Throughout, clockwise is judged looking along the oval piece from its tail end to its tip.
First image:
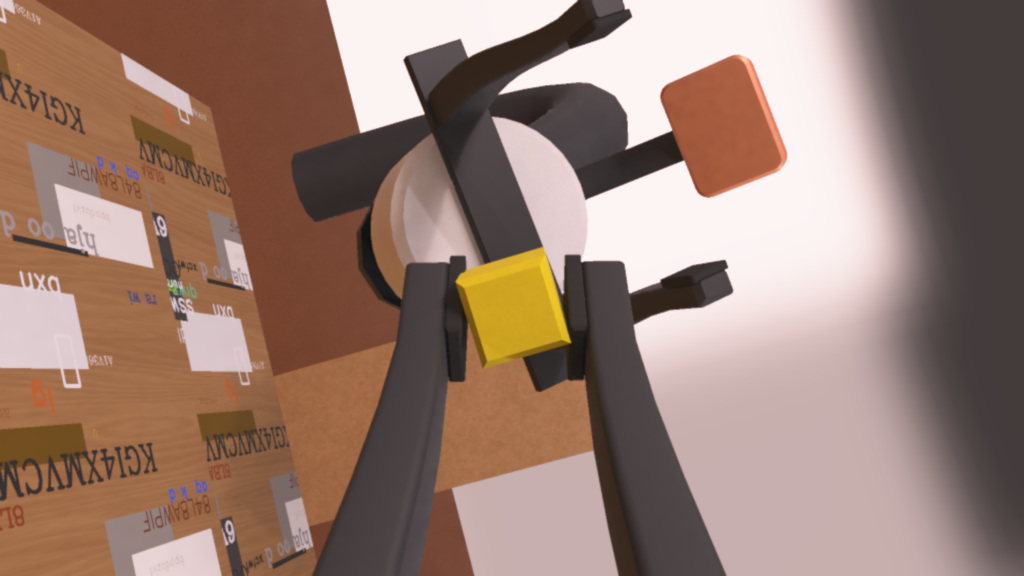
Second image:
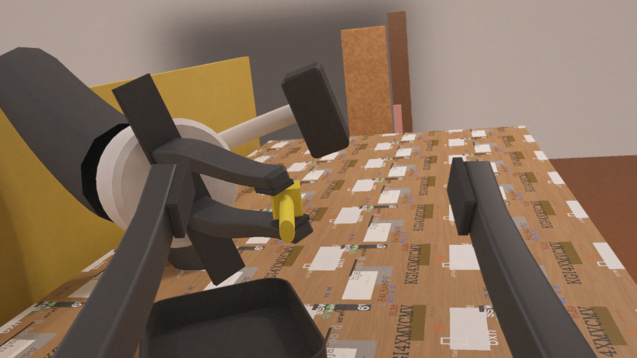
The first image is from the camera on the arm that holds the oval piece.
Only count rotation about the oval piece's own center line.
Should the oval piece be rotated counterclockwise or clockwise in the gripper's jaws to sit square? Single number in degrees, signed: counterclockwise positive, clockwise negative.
-16
